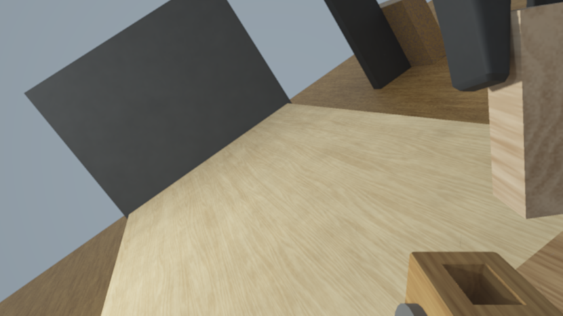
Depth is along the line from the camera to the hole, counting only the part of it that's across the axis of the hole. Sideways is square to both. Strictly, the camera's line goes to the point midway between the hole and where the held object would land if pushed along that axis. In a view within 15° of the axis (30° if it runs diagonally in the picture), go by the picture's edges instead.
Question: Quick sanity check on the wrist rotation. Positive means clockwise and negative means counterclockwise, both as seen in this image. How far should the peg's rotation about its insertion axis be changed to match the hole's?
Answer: -3°
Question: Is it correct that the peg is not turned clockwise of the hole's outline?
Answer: No
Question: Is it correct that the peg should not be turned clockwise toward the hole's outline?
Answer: Yes
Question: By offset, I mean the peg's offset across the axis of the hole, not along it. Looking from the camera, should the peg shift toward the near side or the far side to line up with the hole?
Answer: Near side
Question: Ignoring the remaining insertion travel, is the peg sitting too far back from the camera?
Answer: Yes.
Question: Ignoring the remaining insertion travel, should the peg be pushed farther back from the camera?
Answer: No.
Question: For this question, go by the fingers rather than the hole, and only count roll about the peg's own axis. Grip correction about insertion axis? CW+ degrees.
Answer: -3°
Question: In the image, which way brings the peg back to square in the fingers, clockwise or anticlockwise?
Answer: anticlockwise
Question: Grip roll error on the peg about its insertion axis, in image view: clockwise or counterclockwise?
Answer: clockwise
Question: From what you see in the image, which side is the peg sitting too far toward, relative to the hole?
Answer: The right
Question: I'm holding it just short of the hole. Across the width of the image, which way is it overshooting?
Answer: To the right.
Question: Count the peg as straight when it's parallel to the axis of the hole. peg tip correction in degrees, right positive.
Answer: -9
